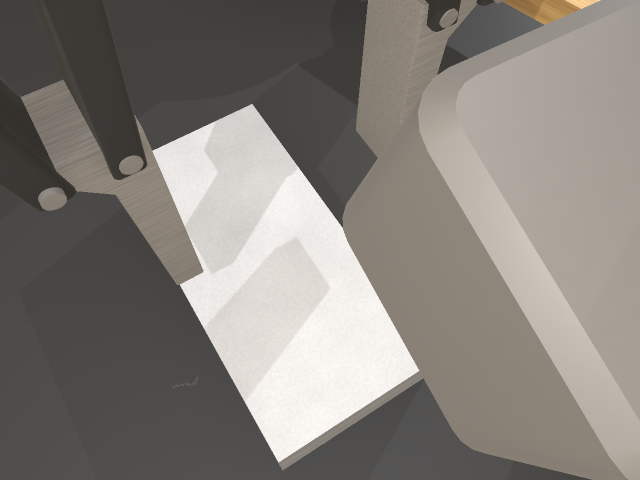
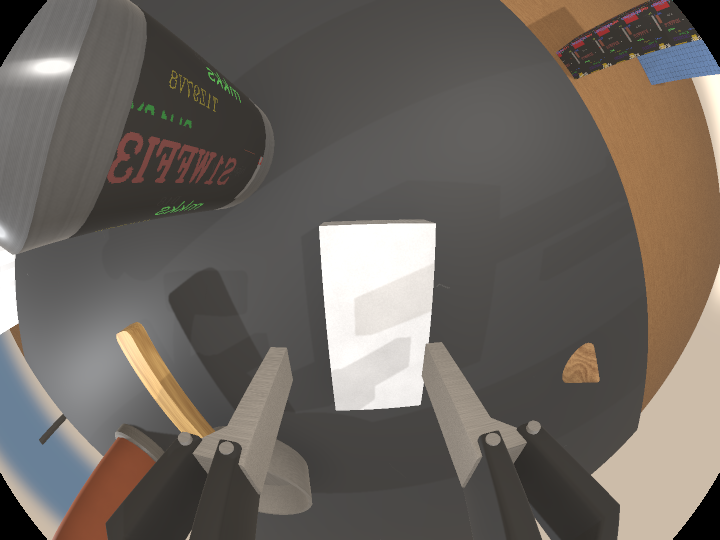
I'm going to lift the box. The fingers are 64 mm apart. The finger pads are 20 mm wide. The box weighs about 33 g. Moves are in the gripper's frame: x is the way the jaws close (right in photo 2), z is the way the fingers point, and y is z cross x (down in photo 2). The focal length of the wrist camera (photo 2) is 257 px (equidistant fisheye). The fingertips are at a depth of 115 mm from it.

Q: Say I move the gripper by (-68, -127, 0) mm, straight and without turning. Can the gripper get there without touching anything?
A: No.

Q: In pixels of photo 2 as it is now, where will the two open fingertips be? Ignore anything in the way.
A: (147, 115) and (262, 81)
